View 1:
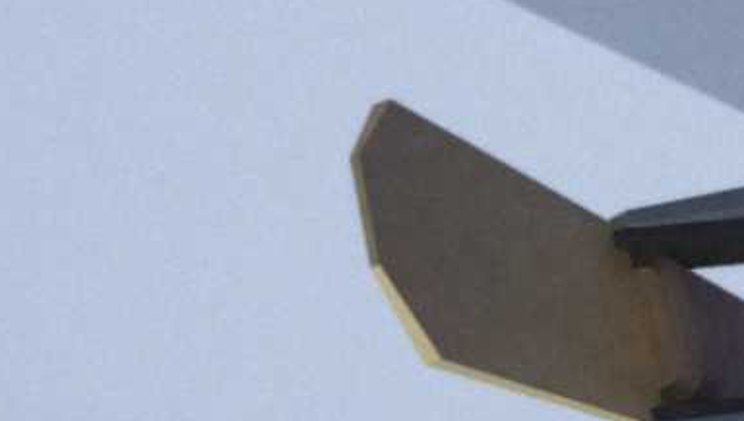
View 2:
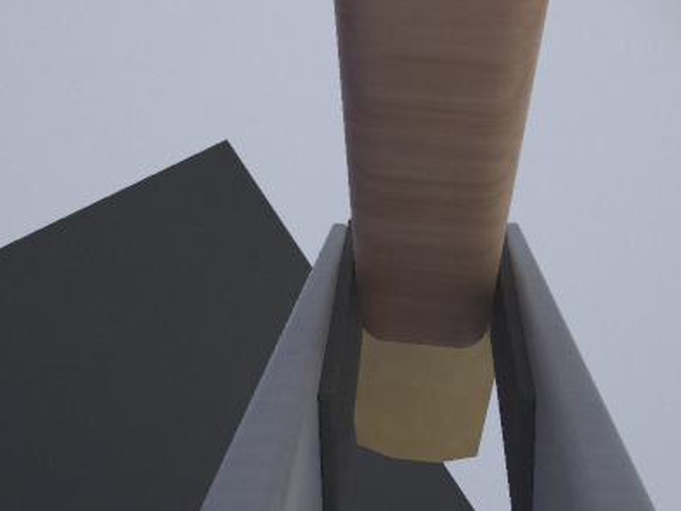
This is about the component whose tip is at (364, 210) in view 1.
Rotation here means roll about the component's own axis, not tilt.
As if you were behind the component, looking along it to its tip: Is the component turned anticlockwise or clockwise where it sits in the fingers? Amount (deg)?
clockwise, 5 degrees

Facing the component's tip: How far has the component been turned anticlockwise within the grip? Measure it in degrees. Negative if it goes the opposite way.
5

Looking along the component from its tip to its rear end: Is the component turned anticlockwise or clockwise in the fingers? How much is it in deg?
anticlockwise, 5 degrees

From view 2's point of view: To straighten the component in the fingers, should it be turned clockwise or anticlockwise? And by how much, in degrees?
anticlockwise, 5 degrees
